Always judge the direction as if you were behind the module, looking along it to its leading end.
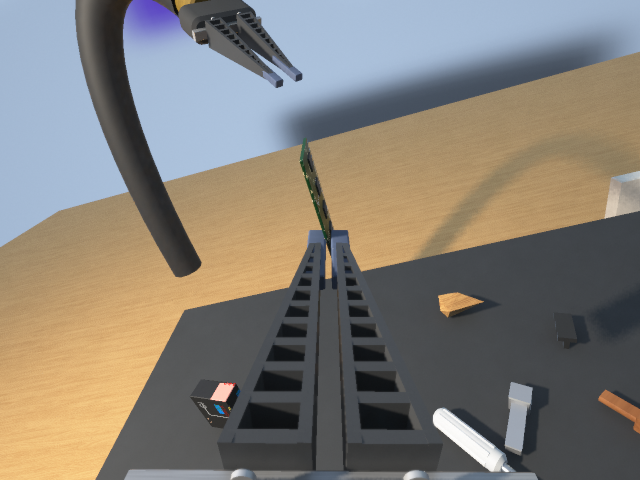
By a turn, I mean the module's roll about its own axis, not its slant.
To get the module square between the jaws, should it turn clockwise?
Yes
